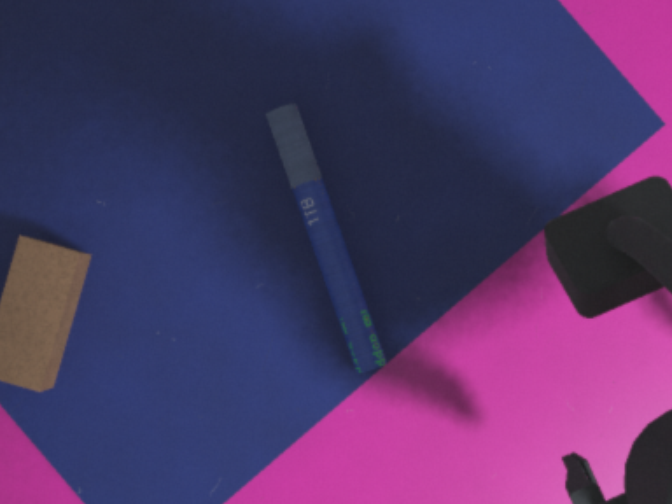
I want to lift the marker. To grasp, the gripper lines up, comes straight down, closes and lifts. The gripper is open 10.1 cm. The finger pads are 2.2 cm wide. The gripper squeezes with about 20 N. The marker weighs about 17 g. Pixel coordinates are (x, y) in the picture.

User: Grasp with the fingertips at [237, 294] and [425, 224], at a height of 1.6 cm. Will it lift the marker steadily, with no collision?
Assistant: No
